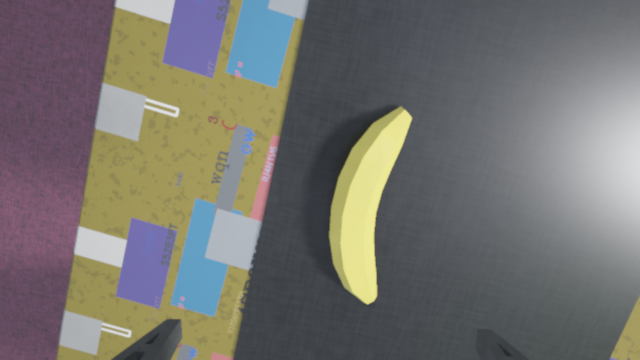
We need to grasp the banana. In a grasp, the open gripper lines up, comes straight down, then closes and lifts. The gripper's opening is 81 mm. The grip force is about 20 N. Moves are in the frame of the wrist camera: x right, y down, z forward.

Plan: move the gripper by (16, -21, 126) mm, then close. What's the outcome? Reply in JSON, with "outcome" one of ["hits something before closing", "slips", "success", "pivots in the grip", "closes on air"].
{"outcome": "closes on air"}

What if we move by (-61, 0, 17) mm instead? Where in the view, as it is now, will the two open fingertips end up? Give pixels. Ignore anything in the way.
(8, 309) and (261, 317)

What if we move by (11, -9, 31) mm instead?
(243, 270) and (475, 277)

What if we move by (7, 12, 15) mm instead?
(218, 349) and (479, 358)
